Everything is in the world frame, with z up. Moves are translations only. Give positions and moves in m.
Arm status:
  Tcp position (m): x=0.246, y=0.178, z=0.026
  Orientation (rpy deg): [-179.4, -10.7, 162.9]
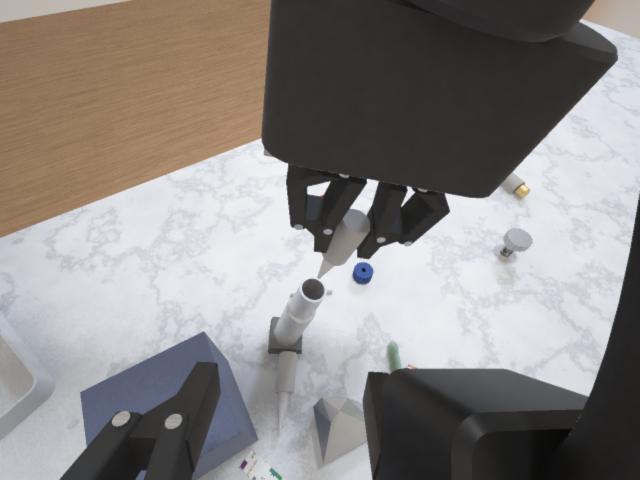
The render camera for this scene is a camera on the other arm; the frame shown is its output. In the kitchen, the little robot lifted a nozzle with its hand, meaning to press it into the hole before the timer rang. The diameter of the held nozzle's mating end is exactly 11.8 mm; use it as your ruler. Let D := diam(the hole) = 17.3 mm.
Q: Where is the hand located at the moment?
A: x=0.246, y=0.178, z=0.026
